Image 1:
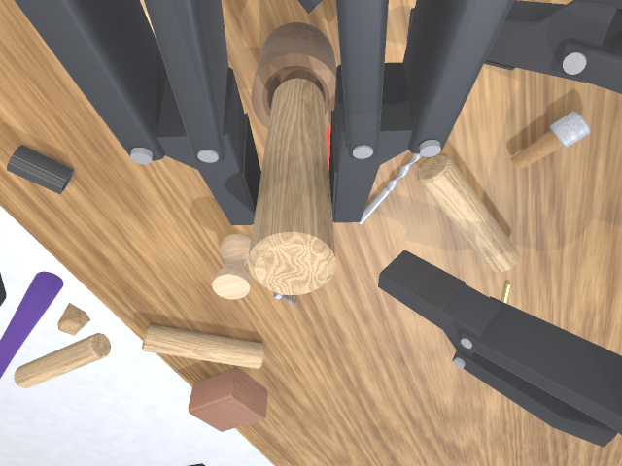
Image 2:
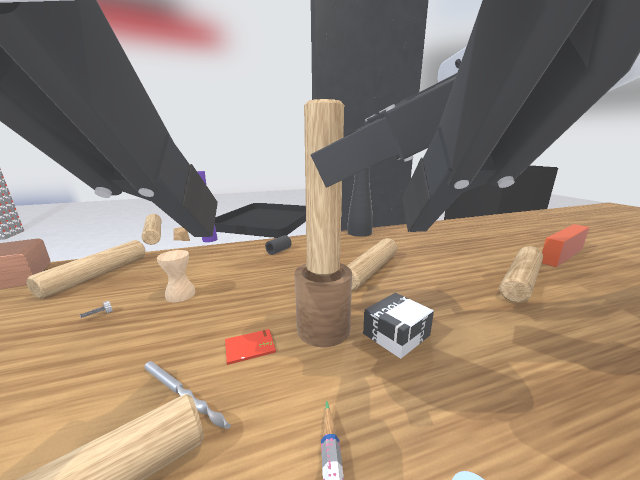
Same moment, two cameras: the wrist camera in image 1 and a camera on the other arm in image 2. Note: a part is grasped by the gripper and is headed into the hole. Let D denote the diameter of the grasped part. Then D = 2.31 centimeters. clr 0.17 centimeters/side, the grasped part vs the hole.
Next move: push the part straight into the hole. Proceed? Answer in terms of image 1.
Yes. It's lined up and straight, so guide it straight in.

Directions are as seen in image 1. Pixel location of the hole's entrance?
(296, 99)

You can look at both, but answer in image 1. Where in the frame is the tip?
(298, 102)

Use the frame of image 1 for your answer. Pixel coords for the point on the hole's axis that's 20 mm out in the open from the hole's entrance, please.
(295, 119)

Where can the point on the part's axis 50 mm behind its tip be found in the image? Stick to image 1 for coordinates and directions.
(296, 159)

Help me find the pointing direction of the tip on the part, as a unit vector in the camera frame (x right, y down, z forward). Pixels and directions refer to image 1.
[-0.01, -0.65, 0.76]

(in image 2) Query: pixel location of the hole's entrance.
(323, 272)

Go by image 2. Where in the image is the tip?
(323, 269)

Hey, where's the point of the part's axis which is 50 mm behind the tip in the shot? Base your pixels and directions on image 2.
(323, 198)

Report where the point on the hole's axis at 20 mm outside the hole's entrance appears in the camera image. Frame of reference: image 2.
(323, 245)

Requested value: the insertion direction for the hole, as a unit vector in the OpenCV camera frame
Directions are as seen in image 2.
[0.01, 0.94, 0.33]

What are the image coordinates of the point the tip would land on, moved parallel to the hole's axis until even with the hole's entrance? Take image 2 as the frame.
(323, 272)

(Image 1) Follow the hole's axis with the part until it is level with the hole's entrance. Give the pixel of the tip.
(298, 99)
